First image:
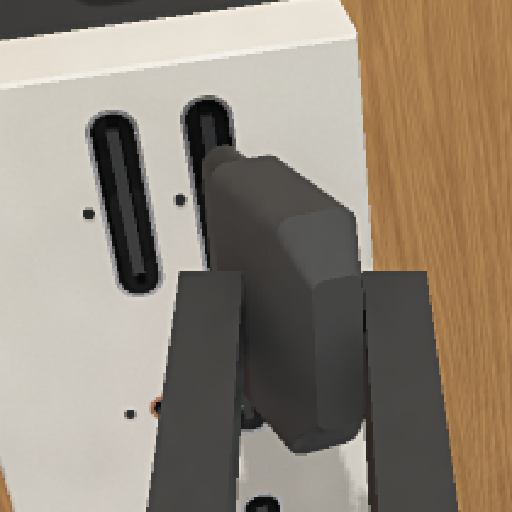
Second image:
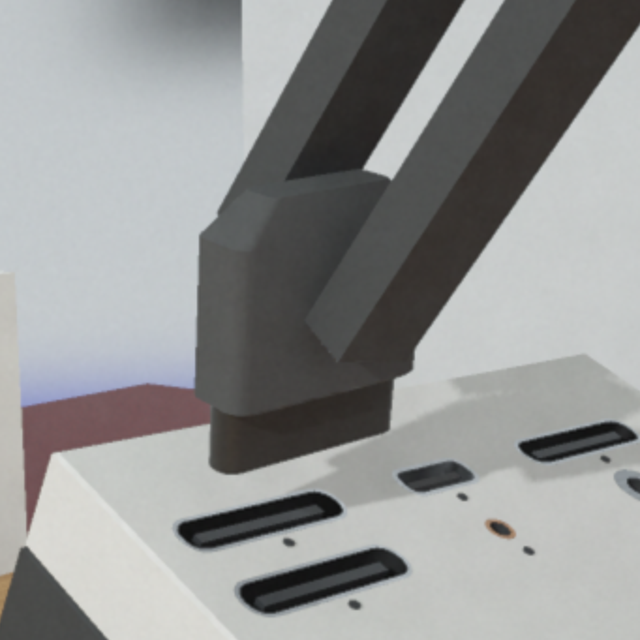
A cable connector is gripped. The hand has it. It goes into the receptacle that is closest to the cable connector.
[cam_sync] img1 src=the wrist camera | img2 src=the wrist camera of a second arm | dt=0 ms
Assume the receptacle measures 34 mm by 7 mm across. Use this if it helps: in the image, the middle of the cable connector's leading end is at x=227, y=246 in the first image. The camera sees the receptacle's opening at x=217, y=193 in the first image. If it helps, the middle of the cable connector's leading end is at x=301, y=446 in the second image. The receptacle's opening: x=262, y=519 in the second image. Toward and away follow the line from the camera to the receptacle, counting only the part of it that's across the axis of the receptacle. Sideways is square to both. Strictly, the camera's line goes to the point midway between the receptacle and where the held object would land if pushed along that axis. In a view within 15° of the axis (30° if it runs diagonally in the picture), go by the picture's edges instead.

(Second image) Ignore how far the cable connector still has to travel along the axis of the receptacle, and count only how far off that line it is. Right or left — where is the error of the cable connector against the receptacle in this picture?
Right

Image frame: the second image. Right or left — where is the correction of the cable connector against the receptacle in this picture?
Left

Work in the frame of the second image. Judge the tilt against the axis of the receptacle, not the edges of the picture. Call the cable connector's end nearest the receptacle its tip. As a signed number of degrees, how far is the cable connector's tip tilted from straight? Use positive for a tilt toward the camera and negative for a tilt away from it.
+4.2°

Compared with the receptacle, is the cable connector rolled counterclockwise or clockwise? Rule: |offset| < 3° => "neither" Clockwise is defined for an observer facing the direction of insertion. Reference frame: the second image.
clockwise

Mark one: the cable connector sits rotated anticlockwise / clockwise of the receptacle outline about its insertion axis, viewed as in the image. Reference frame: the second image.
clockwise

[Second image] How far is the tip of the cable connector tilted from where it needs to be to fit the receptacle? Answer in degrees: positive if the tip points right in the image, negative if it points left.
+16.5°

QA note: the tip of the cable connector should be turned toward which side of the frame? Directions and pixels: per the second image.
Left

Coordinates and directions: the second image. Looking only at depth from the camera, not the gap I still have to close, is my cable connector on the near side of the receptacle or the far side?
It's on the far side.

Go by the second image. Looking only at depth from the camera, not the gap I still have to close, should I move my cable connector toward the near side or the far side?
Toward the near side.
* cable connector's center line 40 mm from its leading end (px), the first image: x=335, y=350
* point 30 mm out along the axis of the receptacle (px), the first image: x=237, y=288
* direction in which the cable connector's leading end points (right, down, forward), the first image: [-0.40, -0.37, 0.84]
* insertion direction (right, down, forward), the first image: [-0.15, -0.53, 0.84]
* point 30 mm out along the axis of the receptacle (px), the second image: x=326, y=360
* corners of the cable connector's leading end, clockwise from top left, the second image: x=201, y=463, x=369, y=417, x=397, y=430, x=227, y=478
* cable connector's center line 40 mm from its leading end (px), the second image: x=318, y=191
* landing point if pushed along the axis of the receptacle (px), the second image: x=272, y=516
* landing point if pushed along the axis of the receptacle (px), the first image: x=219, y=205

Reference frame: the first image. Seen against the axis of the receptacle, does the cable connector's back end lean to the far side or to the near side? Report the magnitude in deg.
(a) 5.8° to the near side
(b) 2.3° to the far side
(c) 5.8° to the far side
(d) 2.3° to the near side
a

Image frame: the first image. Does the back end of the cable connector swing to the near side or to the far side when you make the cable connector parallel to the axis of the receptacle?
far side
